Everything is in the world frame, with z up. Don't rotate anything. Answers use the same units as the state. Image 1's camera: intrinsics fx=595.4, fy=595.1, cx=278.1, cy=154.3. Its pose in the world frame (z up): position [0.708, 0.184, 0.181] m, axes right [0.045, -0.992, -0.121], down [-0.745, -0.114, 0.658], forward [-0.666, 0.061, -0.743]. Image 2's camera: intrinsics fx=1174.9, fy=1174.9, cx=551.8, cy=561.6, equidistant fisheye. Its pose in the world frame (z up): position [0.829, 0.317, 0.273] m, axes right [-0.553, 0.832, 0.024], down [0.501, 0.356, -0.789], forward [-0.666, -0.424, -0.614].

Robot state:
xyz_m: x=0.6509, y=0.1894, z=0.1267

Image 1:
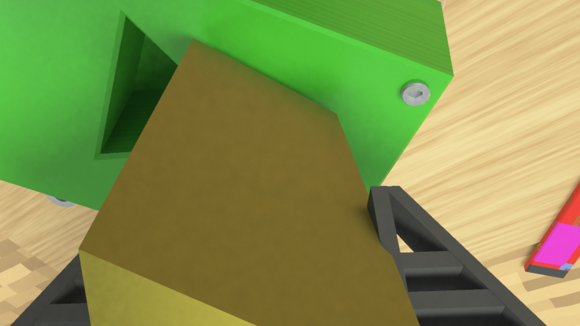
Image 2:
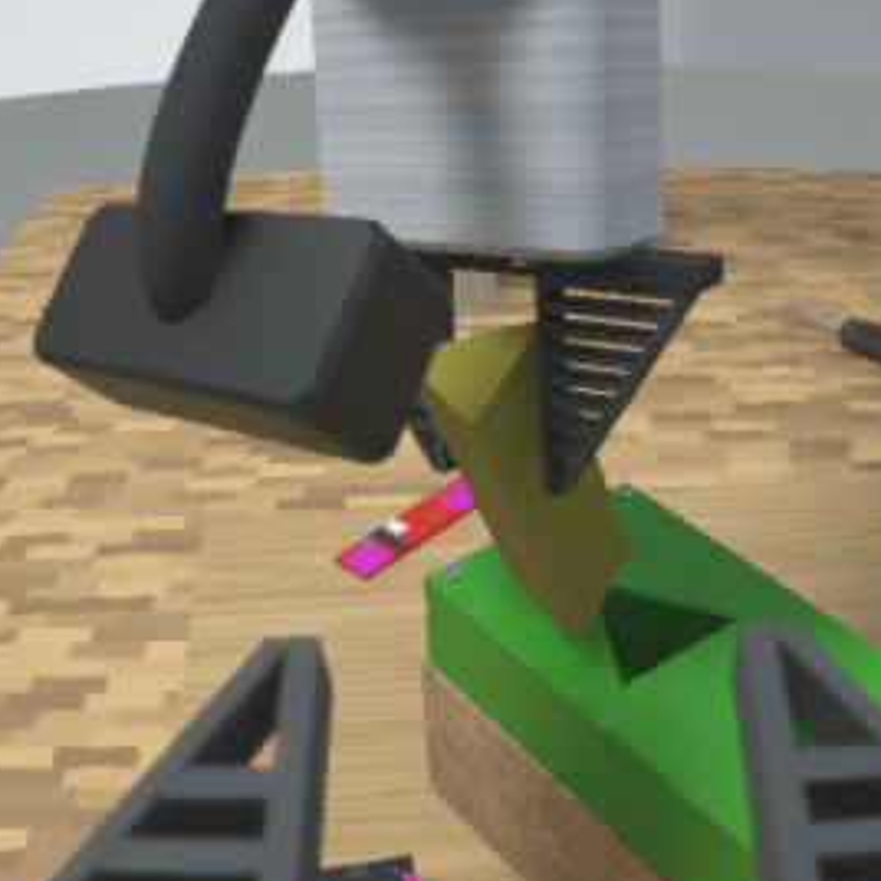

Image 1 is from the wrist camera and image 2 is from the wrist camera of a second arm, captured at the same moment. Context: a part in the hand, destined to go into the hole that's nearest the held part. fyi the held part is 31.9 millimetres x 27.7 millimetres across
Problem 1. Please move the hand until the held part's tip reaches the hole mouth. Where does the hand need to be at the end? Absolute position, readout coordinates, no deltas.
x=0.6446, y=0.2089, z=0.1206
